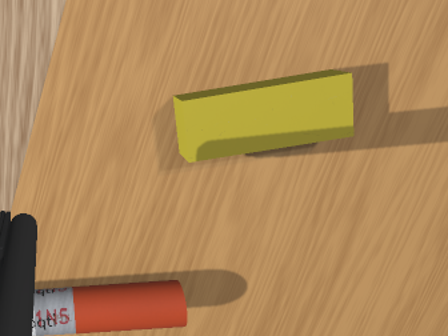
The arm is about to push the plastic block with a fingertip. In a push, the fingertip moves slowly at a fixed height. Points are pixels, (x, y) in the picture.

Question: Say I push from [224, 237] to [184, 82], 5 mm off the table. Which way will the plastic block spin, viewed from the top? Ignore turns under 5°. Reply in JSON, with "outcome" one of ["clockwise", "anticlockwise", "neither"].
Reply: {"outcome": "clockwise"}
